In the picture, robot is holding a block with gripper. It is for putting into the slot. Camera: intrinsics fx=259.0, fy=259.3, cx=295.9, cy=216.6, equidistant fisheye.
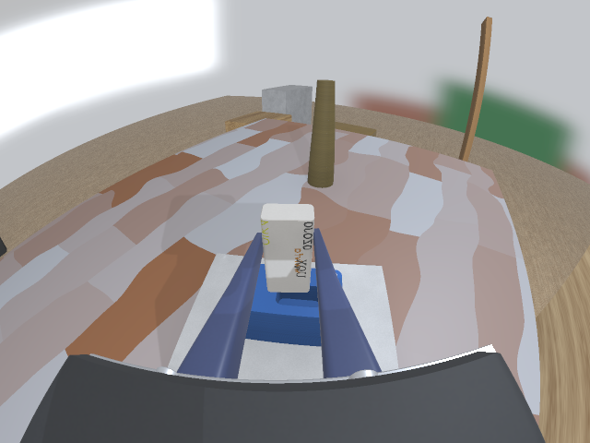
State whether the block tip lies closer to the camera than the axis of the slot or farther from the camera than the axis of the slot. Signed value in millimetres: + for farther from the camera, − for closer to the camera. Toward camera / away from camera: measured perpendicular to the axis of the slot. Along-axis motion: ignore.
0.8

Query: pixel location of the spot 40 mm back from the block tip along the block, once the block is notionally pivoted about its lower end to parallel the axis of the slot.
(288, 218)

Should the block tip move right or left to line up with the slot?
right

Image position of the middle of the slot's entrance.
(299, 295)

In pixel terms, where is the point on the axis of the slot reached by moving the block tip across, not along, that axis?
(299, 285)

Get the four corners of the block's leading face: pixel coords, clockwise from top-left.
(268, 274), (308, 275), (309, 293), (267, 292)

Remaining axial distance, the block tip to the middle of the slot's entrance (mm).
8.3 mm

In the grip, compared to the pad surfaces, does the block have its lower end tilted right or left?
left

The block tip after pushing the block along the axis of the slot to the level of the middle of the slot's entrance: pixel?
(288, 293)

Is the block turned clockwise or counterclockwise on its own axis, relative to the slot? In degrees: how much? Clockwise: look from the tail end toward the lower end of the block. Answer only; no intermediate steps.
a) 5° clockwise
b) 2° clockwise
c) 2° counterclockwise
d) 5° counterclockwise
d

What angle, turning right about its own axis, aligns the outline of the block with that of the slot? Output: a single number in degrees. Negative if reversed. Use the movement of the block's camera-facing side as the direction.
-5

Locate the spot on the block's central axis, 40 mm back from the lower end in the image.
(287, 220)

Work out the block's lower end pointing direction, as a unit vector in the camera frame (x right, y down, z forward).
[-0.01, 0.81, 0.59]

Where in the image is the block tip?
(288, 283)

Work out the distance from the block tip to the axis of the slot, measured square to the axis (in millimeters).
5.6 mm
